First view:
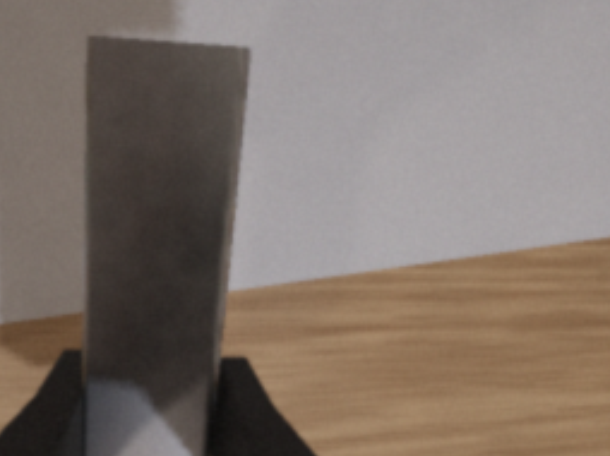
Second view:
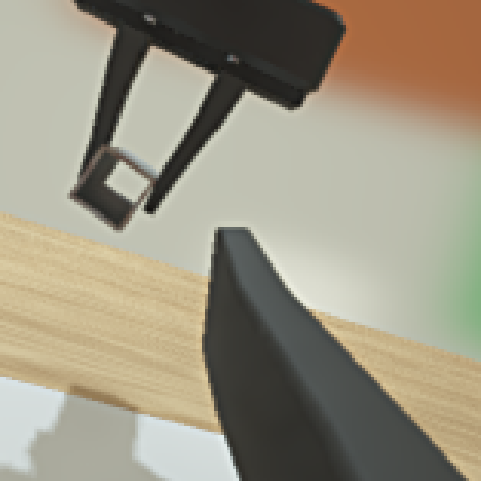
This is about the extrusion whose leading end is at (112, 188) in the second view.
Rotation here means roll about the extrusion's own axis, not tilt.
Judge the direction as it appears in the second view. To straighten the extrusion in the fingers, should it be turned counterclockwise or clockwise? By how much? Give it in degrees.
counterclockwise, 9°

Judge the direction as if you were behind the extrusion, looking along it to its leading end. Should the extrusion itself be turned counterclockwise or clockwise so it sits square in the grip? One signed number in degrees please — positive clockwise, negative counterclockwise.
9
